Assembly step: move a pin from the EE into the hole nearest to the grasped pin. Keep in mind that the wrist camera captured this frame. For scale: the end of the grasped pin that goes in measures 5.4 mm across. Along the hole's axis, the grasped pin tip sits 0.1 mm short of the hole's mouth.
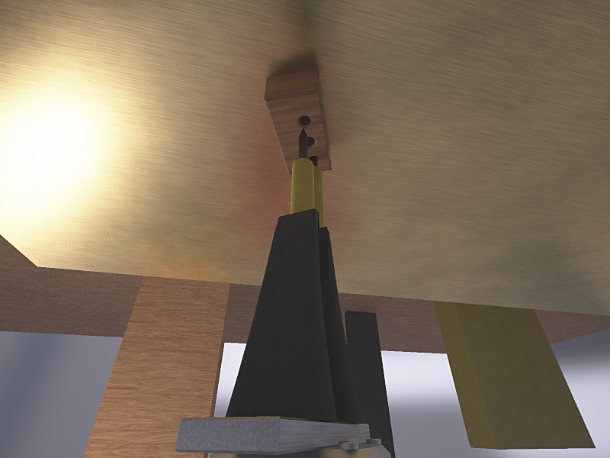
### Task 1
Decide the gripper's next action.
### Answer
Shift the pin 1.1 mm to the right and 4.8 mm nearer to the camera. Then push it straight in.
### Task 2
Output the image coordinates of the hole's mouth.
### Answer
(305, 121)
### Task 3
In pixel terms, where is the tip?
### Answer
(303, 128)
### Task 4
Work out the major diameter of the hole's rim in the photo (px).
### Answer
12 px
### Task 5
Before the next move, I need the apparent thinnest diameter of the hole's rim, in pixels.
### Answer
10 px
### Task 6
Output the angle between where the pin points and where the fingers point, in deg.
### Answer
0°
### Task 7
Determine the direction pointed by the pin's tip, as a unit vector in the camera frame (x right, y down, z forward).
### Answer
[0.00, -0.83, 0.56]
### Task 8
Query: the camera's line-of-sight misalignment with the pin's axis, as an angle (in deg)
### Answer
37°
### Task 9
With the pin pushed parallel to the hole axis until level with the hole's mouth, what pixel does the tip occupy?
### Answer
(303, 128)
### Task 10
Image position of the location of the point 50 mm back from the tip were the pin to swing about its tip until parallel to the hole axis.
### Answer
(302, 191)
